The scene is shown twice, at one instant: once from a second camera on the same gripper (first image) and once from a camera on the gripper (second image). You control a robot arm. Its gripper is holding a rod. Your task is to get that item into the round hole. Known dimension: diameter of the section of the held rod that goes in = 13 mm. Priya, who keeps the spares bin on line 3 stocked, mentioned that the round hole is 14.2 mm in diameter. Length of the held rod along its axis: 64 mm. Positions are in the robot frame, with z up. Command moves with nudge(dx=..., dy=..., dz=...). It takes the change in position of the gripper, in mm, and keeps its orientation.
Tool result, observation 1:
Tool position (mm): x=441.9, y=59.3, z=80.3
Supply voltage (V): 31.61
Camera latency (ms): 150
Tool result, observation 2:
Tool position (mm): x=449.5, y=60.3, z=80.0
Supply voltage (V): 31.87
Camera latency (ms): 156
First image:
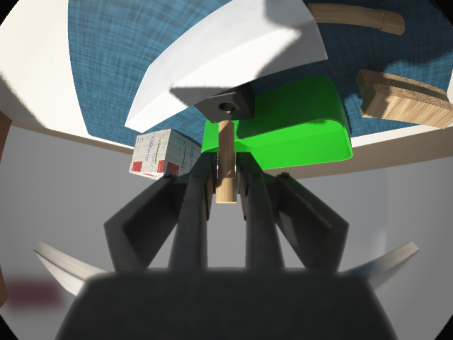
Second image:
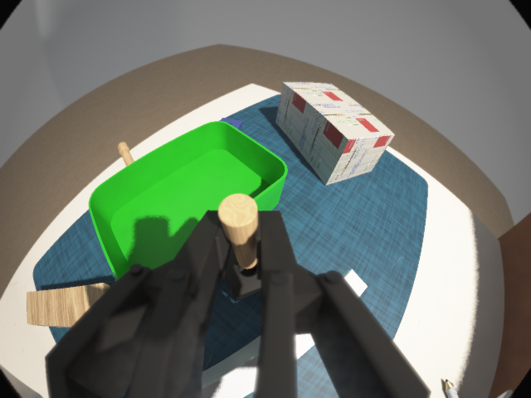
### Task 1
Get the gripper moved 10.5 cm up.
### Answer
nudge(dx=0.0, dy=0.0, dz=105.0)
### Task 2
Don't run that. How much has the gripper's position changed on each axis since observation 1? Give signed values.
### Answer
x=7.6, y=1.0, z=-0.3
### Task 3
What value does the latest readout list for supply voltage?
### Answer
31.87 V
